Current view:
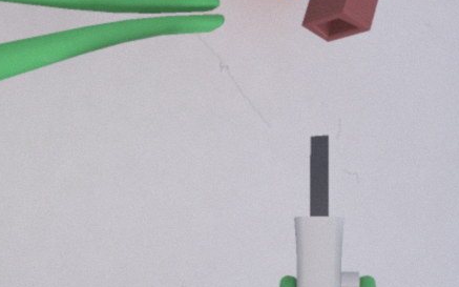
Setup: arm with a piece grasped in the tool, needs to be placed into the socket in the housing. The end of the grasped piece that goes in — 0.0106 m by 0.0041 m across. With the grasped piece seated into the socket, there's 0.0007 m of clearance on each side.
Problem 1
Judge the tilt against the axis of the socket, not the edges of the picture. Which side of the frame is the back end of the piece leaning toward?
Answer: Right
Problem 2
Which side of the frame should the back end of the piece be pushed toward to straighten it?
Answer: Left
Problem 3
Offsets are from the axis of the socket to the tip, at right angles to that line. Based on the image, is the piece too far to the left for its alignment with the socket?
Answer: No
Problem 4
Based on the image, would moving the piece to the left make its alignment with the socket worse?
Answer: No
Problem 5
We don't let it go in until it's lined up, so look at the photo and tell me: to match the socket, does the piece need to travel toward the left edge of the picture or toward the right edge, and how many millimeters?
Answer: Toward the left edge, 3.8 mm
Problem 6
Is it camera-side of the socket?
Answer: Yes.
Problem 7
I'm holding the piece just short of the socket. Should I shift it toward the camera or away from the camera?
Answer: I should shift it away from the camera.
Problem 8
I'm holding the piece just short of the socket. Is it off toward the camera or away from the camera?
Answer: It's off toward the camera.
